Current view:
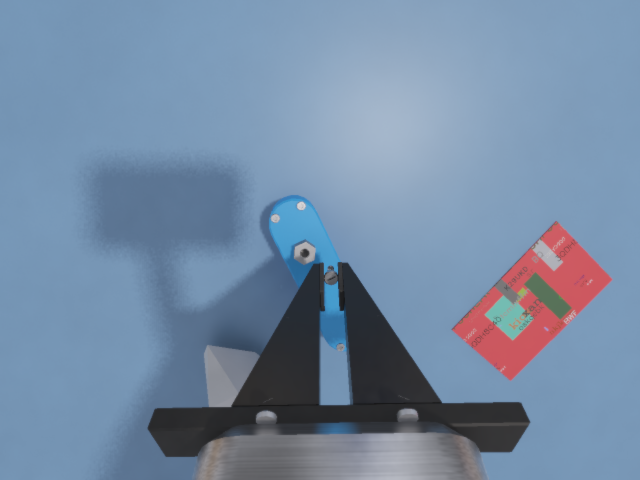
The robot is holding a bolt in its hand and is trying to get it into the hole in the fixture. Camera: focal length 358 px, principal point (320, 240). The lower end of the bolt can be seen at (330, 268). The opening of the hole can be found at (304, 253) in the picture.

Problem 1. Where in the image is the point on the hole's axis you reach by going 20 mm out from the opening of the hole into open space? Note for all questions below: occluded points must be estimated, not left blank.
(306, 265)
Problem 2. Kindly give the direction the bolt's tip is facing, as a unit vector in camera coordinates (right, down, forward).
[0.02, -0.16, 0.99]
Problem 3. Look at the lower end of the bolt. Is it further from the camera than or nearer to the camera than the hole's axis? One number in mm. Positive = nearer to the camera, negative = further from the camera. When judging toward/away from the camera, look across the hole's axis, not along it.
-7.1
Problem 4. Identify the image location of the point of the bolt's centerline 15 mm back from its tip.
(331, 277)
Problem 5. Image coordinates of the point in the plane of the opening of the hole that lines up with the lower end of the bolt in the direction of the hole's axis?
(327, 261)
